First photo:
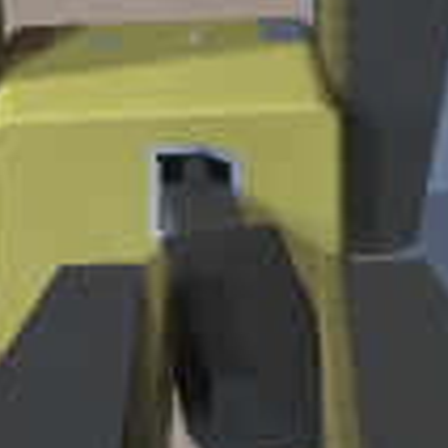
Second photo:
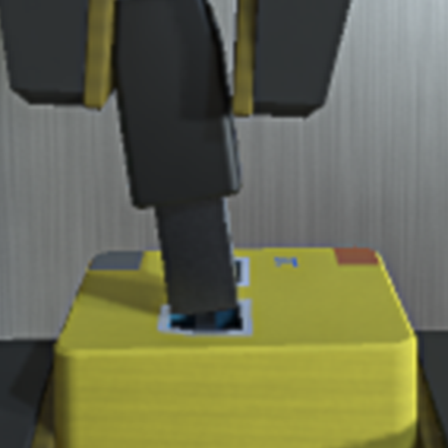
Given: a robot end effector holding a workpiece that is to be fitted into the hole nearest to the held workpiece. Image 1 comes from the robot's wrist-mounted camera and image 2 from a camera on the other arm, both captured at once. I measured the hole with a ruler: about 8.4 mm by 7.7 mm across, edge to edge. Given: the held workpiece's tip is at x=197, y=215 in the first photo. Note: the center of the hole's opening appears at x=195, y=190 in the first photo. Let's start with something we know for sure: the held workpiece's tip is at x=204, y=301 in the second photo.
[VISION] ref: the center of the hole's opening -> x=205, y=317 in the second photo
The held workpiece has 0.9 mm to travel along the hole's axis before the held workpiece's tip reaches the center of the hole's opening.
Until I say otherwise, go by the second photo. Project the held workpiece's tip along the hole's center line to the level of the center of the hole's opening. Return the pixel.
x=205, y=310
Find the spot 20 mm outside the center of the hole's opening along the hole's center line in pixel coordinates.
x=203, y=126
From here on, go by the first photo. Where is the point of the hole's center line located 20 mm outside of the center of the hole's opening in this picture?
x=203, y=300
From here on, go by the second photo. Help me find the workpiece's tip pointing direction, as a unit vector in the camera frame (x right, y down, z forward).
[0.14, 0.99, 0.04]
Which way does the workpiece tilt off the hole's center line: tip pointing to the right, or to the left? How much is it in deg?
right, 8°
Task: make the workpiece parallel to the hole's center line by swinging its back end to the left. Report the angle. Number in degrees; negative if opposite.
-8
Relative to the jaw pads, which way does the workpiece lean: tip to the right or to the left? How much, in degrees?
right, 11°
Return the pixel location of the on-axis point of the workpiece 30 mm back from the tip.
x=164, y=23
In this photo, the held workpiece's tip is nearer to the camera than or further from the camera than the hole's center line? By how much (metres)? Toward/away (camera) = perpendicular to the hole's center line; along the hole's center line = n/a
further, 0.0022 m
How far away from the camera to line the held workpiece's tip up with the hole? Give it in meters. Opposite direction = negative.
-0.0022
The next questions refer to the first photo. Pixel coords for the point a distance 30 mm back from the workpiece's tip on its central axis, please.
x=258, y=394
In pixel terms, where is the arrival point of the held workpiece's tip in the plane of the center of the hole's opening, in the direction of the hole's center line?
x=197, y=210
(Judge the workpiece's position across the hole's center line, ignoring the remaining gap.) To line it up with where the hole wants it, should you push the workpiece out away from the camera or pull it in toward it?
Pull in
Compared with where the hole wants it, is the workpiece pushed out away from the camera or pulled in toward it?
Pushed out
